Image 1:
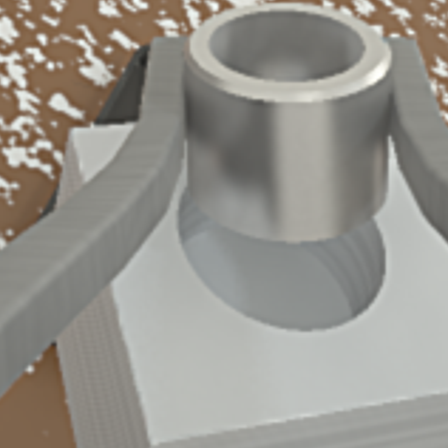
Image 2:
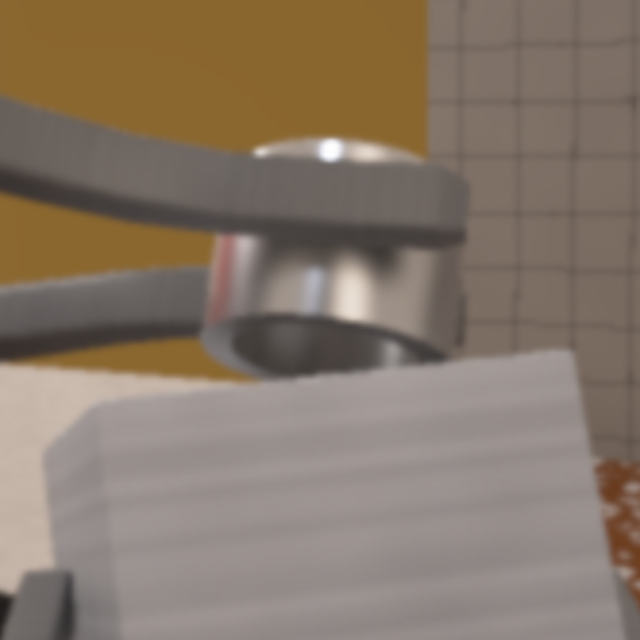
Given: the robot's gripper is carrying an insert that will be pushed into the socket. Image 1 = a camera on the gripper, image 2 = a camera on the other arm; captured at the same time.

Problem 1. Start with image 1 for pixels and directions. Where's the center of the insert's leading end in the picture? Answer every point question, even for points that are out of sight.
(286, 178)
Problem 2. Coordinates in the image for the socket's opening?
(281, 233)
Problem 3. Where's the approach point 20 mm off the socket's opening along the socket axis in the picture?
(330, 84)
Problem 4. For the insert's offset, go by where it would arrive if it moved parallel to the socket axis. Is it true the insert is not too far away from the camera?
No
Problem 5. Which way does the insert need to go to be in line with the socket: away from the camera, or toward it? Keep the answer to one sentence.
It needs to go toward the camera.
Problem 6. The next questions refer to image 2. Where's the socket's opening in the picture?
(282, 406)
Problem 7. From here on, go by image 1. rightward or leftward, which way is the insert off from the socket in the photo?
leftward
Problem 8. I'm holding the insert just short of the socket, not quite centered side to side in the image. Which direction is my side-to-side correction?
Rightward.
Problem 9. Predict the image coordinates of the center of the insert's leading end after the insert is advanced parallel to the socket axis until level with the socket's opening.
(278, 201)
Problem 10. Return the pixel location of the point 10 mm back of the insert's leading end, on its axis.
(286, 87)
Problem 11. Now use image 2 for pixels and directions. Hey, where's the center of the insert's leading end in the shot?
(324, 357)
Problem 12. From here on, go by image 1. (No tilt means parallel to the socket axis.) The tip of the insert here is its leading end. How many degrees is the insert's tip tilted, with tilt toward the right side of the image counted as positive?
16°
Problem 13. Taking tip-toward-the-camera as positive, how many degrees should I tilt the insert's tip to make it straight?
-11 degrees
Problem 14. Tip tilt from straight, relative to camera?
11° toward the camera.
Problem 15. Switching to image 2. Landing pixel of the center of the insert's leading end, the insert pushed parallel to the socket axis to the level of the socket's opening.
(331, 399)
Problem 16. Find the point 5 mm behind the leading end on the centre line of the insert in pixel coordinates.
(332, 299)
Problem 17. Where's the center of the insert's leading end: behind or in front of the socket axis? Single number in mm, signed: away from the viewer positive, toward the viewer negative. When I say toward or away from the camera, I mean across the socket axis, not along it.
-0.1
